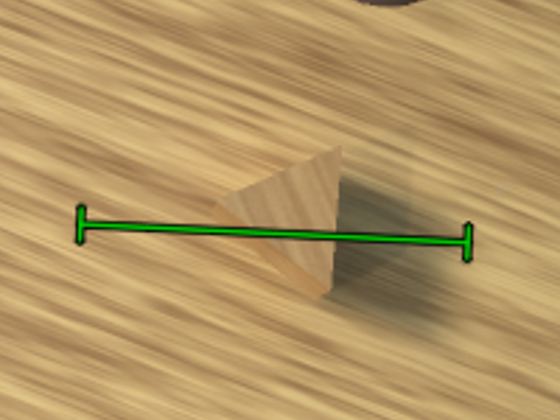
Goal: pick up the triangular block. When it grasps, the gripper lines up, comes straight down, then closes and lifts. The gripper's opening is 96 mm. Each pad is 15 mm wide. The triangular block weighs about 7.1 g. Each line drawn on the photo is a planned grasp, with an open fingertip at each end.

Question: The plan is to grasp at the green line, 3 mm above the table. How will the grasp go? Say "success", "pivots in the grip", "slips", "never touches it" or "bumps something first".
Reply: success
